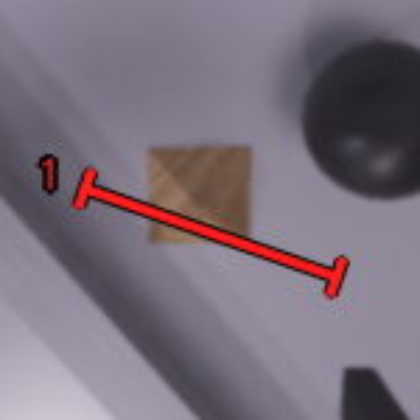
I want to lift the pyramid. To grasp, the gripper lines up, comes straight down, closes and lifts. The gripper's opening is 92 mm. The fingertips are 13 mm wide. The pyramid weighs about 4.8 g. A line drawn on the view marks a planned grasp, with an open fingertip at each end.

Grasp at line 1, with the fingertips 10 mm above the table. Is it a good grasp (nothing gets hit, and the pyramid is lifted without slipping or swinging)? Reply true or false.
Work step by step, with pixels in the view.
Open fingertips: [84, 188] and [336, 277]
Way in: clear.
The fingers overlap it by 6 mm from their tips.
They meet a corner or a slope.
That's too steep for friction to hold.
Answer: false
